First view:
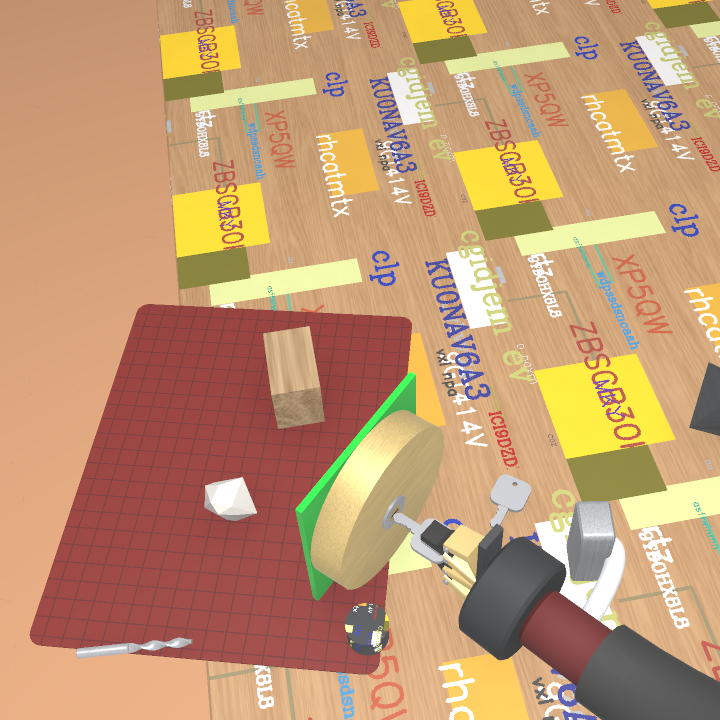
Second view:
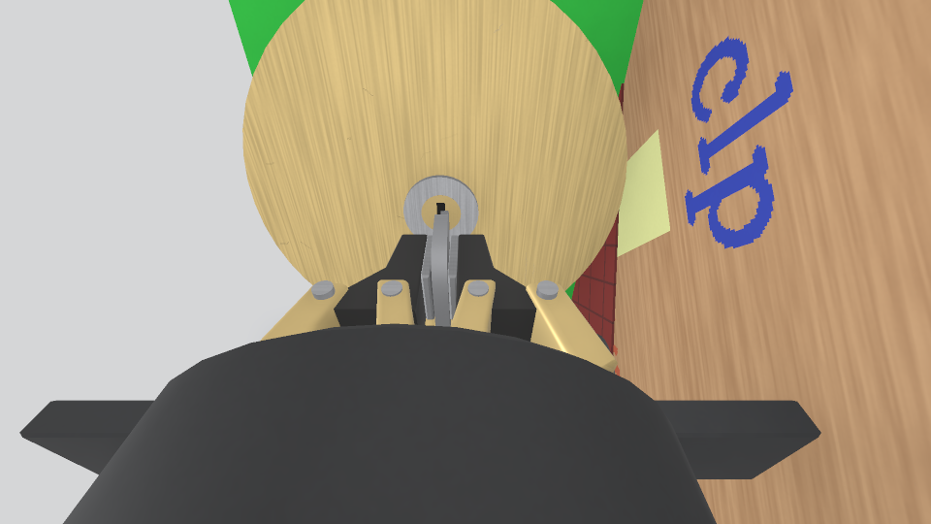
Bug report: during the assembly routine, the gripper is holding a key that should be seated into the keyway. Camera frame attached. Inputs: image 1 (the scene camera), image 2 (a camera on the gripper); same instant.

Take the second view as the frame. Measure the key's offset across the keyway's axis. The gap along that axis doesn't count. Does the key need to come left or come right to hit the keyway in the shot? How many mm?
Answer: Left, 2 mm

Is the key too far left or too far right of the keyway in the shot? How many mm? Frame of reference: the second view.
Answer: Right, 2 mm

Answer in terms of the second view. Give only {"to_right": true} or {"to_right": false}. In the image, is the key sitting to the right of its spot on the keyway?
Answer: {"to_right": true}

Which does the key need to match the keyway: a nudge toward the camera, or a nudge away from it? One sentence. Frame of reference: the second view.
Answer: It needs a nudge toward the camera.
